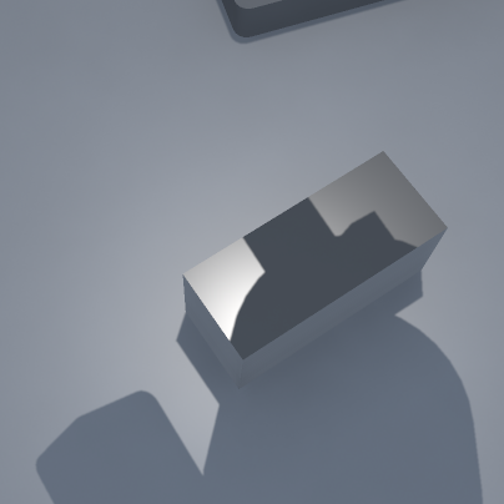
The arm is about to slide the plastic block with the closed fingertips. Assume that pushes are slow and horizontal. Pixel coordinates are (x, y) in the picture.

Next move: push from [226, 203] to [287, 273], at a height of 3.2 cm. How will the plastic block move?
It slides, and turns counterclockwise by about 20° (seen from above).
